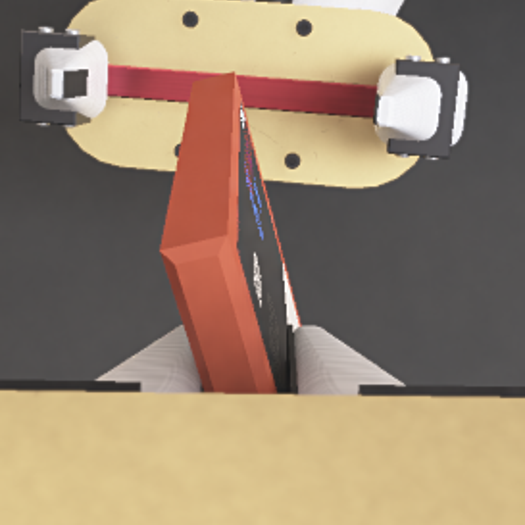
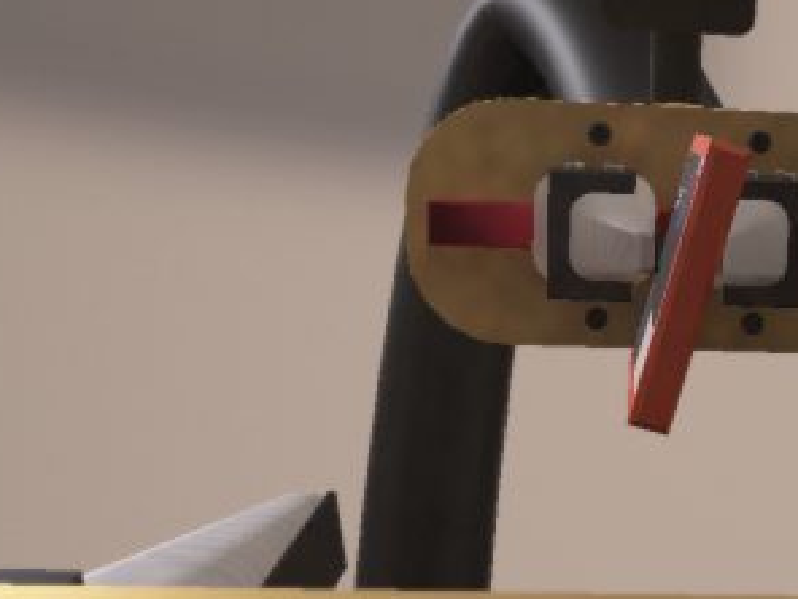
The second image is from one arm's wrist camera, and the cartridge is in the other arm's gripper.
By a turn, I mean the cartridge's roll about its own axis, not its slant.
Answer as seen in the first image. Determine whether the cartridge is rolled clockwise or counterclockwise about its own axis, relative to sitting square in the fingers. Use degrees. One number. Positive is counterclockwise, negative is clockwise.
15
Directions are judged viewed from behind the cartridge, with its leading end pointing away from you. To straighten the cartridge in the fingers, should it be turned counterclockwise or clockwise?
Clockwise
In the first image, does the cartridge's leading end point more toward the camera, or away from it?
Away
